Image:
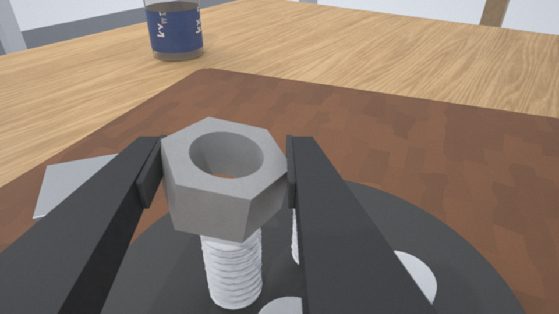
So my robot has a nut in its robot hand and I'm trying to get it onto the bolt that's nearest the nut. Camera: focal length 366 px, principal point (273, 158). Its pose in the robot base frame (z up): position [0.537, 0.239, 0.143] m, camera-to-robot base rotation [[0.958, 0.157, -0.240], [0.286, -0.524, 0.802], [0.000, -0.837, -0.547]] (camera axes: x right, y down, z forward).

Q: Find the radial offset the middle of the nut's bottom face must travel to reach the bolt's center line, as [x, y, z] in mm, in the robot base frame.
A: [2.2, 0.9, 0.0]

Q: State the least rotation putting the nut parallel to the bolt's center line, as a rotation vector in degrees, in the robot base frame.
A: [-2, -11, 0]

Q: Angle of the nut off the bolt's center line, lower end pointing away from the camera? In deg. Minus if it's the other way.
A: 6.7

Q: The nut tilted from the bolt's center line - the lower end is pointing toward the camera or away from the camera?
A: Away

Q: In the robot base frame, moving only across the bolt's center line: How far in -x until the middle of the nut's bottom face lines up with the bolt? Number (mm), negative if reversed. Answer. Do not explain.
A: -2

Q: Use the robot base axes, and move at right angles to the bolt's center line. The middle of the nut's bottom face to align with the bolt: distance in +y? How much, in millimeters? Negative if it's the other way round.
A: 1

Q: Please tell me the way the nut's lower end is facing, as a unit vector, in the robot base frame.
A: [-0.20, 0.03, -0.98]

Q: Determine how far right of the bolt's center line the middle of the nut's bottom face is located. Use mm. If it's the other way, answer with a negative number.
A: -2

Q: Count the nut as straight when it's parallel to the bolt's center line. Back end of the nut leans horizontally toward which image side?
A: Right

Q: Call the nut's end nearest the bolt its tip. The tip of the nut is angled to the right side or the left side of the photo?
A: It is angled to the left side.

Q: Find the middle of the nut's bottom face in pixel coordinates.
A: (221, 196)

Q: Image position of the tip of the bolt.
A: (230, 226)

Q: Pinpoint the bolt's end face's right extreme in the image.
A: (258, 223)

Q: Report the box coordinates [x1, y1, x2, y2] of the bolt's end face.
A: [202, 208, 258, 247]

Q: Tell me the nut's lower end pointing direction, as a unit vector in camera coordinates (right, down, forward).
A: [-0.18, 0.77, 0.61]

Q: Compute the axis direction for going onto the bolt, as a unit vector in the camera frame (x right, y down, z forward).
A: [0.00, 0.84, 0.55]

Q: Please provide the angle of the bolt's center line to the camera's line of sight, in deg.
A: 46.6°

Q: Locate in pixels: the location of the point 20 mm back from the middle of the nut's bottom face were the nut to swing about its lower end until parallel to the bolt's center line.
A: (216, 150)

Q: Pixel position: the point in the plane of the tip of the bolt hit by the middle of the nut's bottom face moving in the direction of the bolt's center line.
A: (224, 227)

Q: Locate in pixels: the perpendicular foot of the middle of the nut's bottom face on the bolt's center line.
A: (227, 196)
